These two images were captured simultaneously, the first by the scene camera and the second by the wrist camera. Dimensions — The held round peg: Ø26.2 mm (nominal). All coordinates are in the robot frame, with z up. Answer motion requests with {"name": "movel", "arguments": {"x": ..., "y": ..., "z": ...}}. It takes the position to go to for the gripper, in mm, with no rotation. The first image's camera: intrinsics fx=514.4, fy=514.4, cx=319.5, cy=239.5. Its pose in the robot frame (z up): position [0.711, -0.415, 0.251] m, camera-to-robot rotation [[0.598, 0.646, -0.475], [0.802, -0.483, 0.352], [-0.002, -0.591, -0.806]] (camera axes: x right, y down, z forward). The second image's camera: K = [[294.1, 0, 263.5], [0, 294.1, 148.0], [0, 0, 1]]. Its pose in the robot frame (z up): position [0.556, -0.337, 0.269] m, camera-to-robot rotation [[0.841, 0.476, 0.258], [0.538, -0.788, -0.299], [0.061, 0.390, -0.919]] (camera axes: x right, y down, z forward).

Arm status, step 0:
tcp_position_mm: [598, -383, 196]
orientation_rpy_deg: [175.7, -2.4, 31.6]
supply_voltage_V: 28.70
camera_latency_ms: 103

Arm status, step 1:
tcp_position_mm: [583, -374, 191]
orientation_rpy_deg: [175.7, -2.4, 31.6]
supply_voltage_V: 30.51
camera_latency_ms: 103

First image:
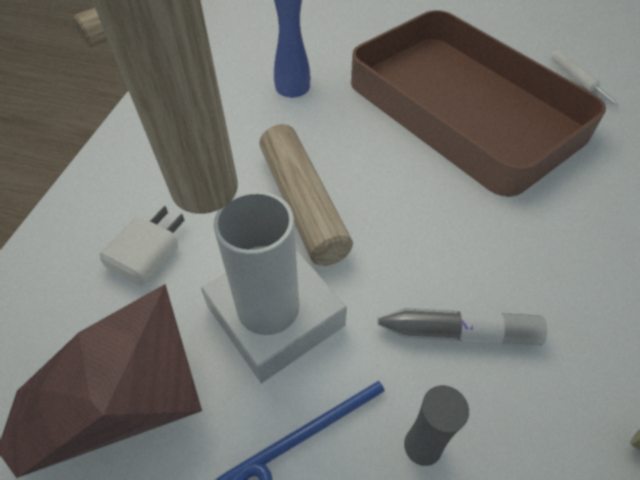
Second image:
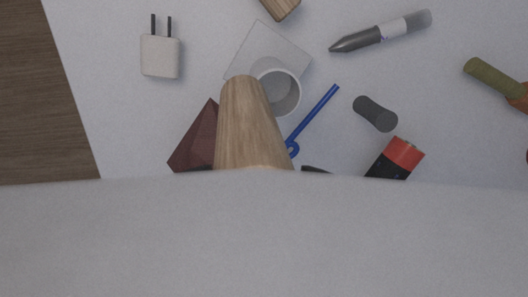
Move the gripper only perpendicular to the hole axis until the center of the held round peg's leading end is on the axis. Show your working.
Now at [583, -374, 191]
Move by [18, 10, 0]
x: 583 + 18 = 601
y: -374 + 10 = -364
z: 191 + 0 = 191
=> {"name": "movel", "arguments": {"x": 601, "y": -364, "z": 191}}
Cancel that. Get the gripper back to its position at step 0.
{"name": "movel", "arguments": {"x": 598, "y": -383, "z": 196}}
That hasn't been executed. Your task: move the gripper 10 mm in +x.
{"name": "movel", "arguments": {"x": 593, "y": -374, "z": 191}}
